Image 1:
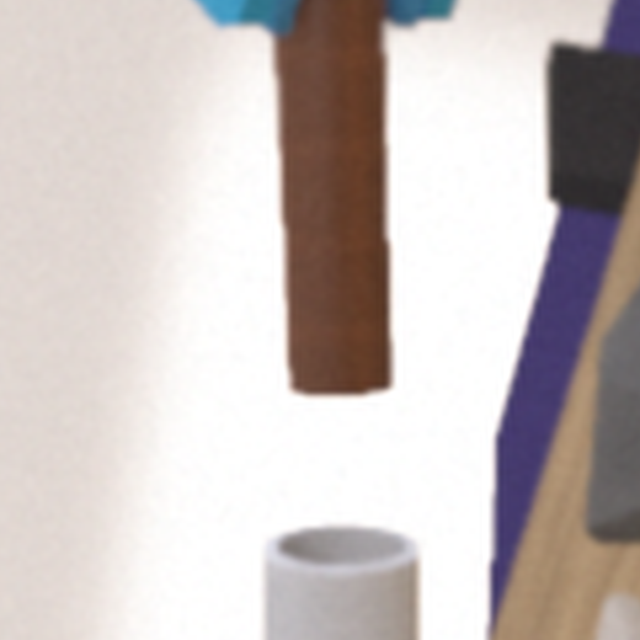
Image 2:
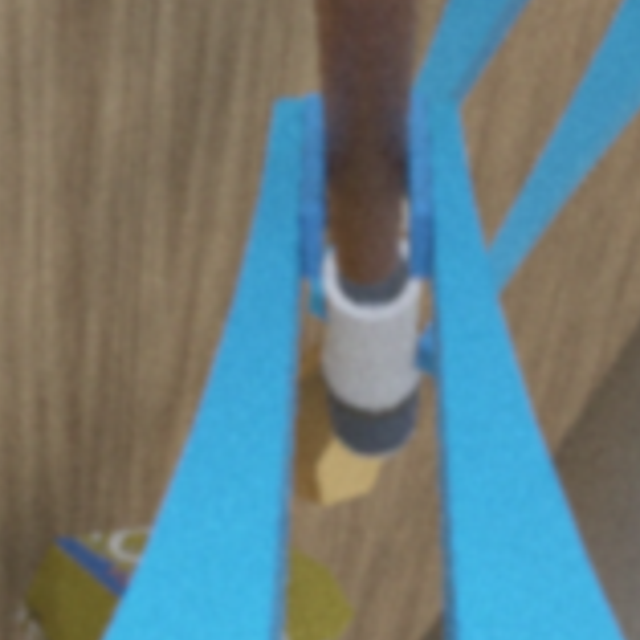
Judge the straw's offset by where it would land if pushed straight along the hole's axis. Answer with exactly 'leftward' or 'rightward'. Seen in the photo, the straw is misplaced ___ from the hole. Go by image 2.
leftward

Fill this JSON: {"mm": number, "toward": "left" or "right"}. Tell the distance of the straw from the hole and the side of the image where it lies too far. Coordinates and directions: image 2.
{"mm": 1, "toward": "left"}

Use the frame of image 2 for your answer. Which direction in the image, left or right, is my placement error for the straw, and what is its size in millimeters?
Left, 1 mm

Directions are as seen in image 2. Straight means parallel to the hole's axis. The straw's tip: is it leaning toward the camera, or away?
away

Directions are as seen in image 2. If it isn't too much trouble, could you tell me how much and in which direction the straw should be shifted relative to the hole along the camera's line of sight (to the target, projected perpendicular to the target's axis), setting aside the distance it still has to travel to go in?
1 mm away from the camera

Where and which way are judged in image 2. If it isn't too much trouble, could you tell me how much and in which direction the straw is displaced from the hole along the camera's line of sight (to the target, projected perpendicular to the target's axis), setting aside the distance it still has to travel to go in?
1 mm toward the camera
